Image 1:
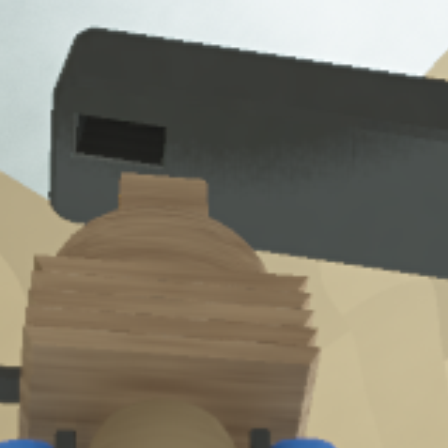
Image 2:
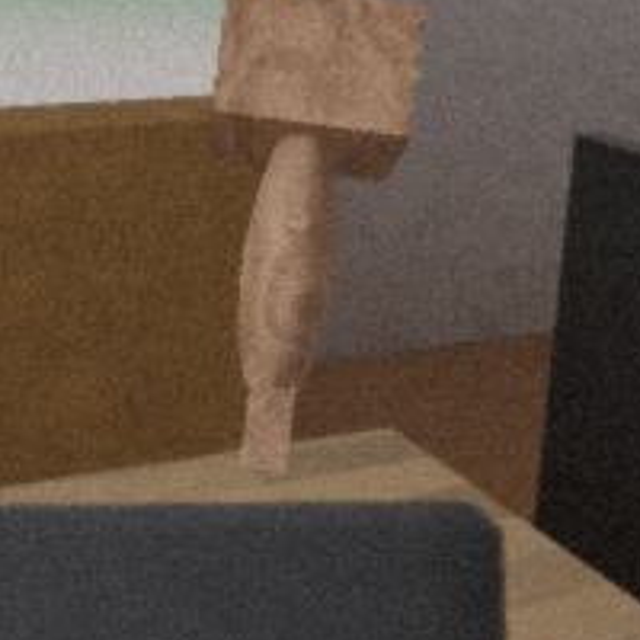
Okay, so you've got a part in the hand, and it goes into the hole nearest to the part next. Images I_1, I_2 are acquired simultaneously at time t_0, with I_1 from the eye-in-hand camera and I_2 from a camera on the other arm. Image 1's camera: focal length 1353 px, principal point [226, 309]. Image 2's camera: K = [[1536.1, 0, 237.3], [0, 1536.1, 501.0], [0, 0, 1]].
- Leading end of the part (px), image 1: [161, 192]
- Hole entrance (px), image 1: [119, 141]
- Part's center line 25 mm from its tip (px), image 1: [162, 285]
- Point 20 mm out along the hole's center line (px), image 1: [96, 219]
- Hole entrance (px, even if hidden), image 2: [236, 599]
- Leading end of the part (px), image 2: [261, 469]
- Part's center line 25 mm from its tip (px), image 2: [287, 271]
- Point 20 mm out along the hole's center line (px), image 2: [234, 446]
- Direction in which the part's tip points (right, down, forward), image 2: [-0.13, 0.99, 0.03]
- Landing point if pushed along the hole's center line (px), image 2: [263, 597]
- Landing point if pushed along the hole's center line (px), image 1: [176, 132]
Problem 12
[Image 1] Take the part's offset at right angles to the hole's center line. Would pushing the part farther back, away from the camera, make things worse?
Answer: No
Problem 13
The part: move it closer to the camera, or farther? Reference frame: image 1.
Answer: Farther
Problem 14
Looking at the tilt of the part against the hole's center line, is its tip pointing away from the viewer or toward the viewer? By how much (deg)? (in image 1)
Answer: 9 degrees away
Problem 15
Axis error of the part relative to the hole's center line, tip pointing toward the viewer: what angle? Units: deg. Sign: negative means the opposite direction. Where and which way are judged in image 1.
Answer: -9
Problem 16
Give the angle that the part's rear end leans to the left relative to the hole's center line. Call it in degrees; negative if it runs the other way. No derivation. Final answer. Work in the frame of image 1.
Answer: -6
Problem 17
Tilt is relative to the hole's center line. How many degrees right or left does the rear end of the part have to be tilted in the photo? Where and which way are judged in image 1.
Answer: 6° left.
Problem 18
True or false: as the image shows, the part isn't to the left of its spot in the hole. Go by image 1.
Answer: True
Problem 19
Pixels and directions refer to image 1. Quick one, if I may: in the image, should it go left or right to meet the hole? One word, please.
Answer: left
